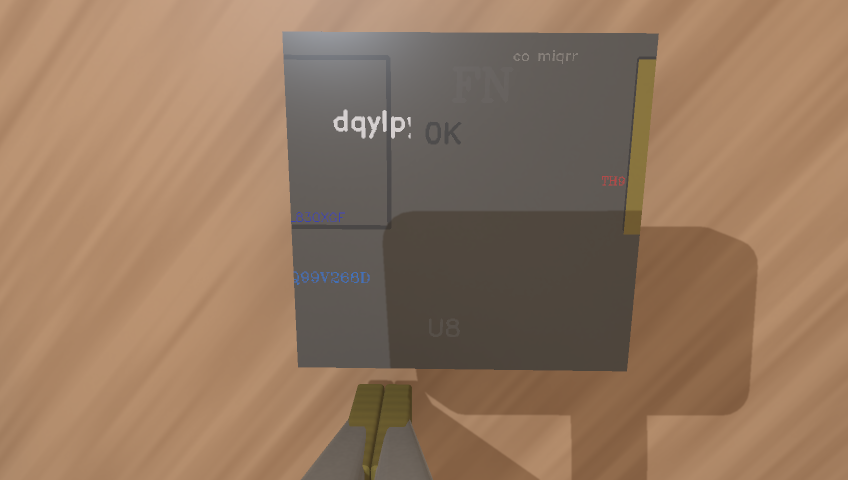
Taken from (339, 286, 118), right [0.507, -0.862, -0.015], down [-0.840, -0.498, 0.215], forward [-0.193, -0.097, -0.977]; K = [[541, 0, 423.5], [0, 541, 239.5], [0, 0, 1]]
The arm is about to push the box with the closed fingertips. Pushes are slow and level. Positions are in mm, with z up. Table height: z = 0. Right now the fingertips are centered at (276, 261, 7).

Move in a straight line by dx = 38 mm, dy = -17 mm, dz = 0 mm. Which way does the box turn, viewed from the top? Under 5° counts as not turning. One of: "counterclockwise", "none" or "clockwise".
counterclockwise

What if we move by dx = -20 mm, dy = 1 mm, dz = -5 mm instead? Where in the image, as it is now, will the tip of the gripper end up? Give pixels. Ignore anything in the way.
(343, 470)
